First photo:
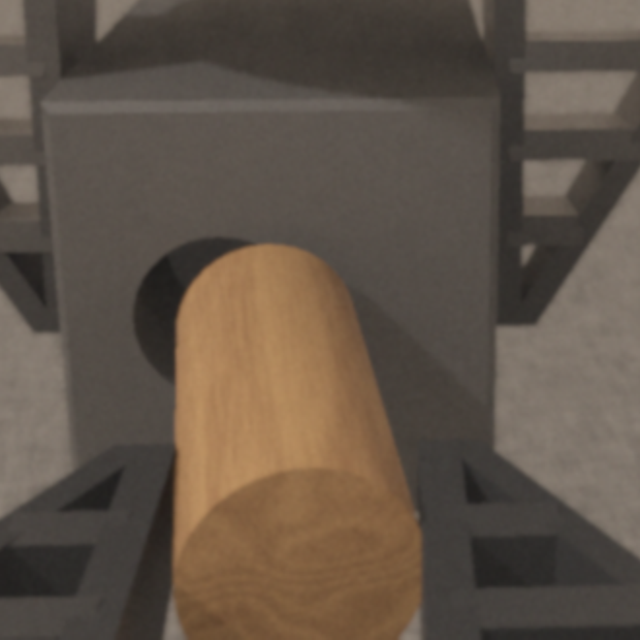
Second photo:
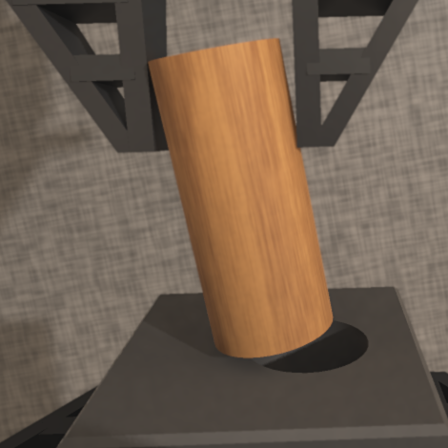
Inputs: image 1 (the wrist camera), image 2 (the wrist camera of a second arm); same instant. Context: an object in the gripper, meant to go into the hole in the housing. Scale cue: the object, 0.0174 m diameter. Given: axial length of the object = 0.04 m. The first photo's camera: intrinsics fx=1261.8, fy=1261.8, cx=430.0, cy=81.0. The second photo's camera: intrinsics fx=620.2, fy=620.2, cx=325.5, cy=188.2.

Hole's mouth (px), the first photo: (222, 319)
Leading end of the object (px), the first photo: (267, 327)
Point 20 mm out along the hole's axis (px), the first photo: (192, 423)
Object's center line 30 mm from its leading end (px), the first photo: (291, 498)
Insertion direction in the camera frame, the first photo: [-0.03, -0.26, 0.96]
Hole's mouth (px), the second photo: (307, 343)
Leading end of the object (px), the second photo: (274, 327)
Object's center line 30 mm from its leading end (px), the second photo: (230, 124)
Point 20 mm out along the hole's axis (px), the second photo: (303, 211)
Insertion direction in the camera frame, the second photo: [0.03, 0.98, 0.20]
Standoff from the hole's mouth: 2.8 mm
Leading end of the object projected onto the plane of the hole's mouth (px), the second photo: (274, 345)
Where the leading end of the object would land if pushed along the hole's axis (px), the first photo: (269, 314)
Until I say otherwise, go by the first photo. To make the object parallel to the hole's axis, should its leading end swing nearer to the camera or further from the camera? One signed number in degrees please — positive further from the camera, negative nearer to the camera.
-3
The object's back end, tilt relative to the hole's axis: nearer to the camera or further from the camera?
Nearer
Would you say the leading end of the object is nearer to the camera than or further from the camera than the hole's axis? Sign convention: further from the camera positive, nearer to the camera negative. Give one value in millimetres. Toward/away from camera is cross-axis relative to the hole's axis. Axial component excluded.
-1.7
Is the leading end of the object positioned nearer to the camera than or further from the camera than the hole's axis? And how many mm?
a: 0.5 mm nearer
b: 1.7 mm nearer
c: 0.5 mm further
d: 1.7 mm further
b
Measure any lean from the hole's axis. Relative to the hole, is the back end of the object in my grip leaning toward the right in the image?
Yes
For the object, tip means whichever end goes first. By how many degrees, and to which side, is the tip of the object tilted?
8° to the left
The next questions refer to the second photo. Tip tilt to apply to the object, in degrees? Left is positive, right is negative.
+9°
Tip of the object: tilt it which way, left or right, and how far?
9° to the left
